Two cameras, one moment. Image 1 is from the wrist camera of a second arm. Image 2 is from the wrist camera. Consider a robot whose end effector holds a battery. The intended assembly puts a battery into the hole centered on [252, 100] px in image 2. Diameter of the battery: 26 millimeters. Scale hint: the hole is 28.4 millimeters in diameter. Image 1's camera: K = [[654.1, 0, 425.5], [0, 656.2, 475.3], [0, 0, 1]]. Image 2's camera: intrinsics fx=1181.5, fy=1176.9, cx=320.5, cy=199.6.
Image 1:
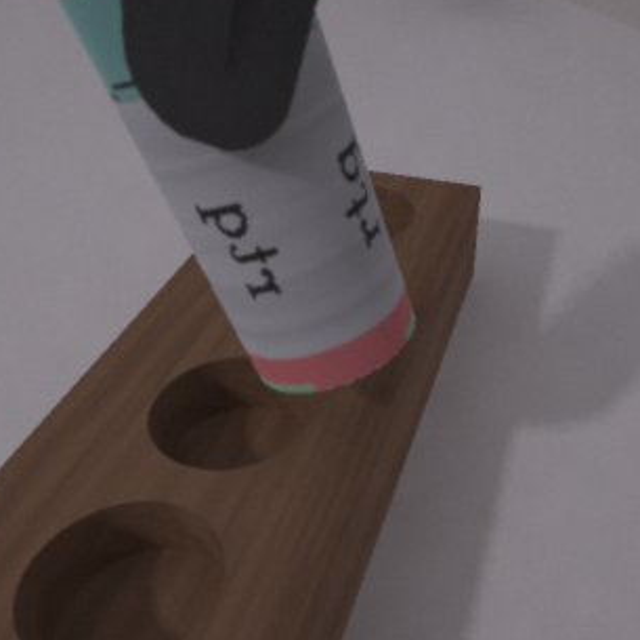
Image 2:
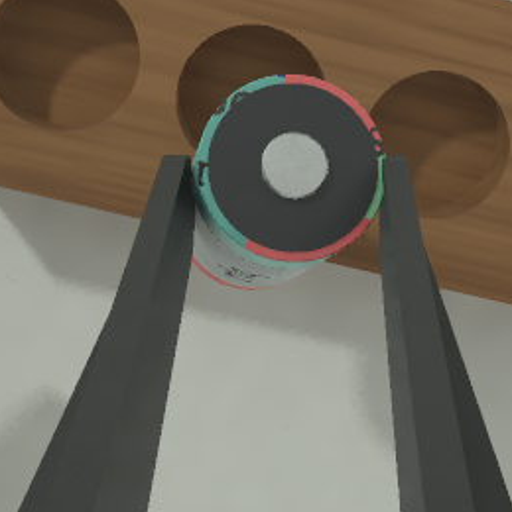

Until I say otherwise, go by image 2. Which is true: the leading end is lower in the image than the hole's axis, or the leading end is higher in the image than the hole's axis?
Lower
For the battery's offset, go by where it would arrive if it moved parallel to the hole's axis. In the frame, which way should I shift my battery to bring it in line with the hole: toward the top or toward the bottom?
top
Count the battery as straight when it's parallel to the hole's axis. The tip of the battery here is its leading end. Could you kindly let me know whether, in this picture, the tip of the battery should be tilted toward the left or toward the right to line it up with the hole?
The tip should be tilted toward the right.
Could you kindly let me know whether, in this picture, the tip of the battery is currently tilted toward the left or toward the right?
The tip is tilted toward the left.
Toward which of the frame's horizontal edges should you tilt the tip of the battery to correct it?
Toward the top edge
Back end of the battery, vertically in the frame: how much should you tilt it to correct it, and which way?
17°, down
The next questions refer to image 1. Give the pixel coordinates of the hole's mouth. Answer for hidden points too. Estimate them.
(231, 409)
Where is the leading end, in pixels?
(336, 343)
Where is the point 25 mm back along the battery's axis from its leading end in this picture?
(269, 184)
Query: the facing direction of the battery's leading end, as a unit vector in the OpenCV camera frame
[0.27, 0.70, 0.66]
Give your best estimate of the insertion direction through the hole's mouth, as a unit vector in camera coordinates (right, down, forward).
[-0.02, 0.65, 0.76]
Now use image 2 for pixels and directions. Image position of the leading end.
(251, 217)
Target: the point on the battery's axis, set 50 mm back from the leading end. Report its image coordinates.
(293, 166)
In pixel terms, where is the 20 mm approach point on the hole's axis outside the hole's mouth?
(253, 107)
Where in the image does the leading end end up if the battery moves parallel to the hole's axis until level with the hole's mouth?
(250, 204)
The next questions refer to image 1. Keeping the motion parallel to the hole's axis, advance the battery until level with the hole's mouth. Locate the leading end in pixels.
(343, 413)
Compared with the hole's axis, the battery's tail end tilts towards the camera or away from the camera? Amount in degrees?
Away, 11°
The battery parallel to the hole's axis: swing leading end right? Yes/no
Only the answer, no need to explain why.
No
